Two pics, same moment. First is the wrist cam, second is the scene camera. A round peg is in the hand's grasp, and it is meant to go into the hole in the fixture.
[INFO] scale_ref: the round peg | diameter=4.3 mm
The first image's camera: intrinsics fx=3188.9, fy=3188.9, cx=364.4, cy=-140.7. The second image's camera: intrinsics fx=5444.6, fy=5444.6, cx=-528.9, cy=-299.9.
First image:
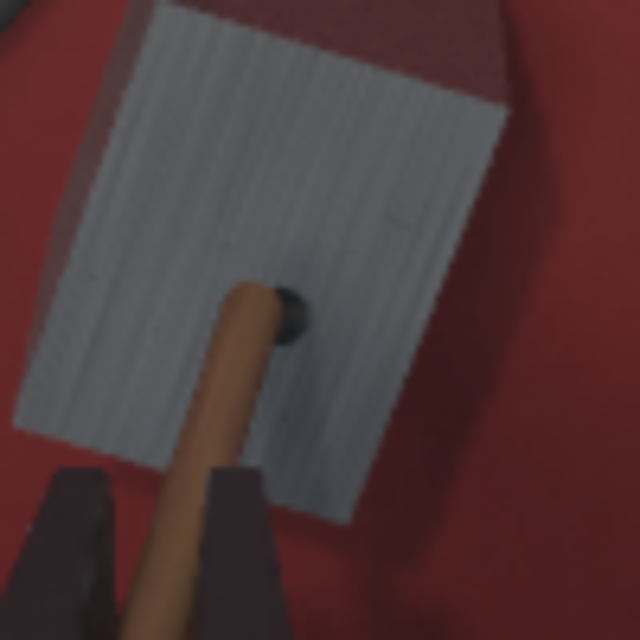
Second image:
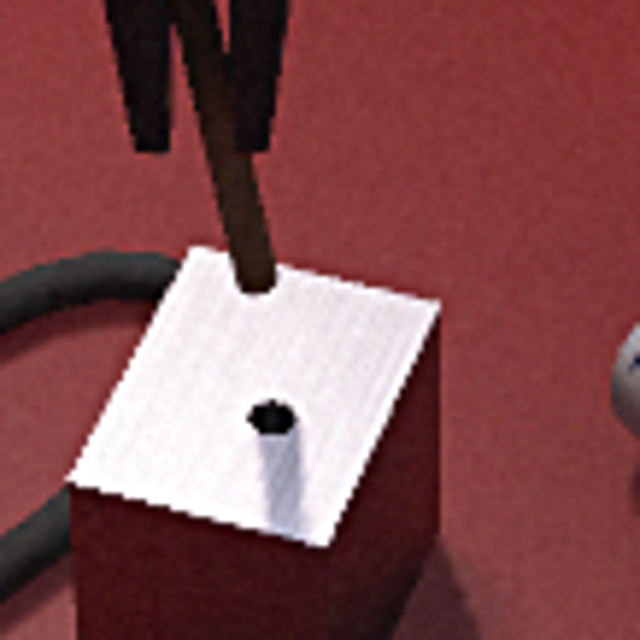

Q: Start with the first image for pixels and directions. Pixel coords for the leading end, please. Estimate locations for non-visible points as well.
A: (252, 308)

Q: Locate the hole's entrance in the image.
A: (277, 316)

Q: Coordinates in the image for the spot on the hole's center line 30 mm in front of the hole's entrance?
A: (265, 538)

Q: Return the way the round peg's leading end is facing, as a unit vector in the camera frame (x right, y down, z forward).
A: [0.14, -0.43, 0.89]

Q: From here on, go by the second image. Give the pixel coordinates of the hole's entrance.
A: (272, 418)

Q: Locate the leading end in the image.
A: (257, 279)

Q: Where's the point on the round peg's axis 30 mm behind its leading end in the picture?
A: (208, 71)

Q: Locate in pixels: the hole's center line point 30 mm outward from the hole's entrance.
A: (268, 193)

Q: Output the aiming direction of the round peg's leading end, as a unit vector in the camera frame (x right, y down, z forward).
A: [0.25, 0.74, 0.63]

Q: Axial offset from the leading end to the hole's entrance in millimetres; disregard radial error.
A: 12.1 mm

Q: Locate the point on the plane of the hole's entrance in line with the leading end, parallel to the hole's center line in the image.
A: (259, 368)

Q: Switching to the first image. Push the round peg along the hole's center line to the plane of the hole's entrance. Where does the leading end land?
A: (258, 229)

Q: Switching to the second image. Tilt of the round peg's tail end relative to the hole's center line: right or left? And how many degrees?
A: Left, 8°

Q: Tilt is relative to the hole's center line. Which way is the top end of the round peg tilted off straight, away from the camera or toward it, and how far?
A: Toward the camera, 5 degrees

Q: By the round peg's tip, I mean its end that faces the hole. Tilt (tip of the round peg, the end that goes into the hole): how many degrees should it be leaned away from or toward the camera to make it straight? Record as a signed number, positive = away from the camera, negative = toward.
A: -5°

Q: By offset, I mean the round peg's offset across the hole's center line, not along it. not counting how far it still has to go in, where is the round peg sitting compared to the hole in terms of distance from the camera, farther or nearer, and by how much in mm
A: farther, 7.2 mm

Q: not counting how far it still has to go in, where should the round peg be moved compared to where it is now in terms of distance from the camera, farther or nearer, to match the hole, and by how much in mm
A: nearer, 7.2 mm
